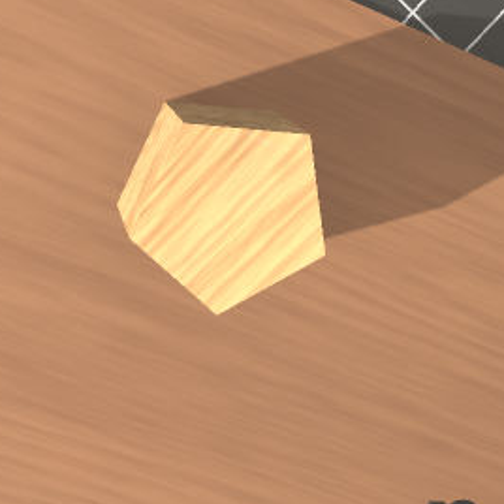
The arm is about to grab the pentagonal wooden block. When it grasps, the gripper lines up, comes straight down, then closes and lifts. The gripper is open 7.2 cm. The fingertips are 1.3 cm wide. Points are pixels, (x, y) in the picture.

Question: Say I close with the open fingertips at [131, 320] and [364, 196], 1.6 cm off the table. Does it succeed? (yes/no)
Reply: yes
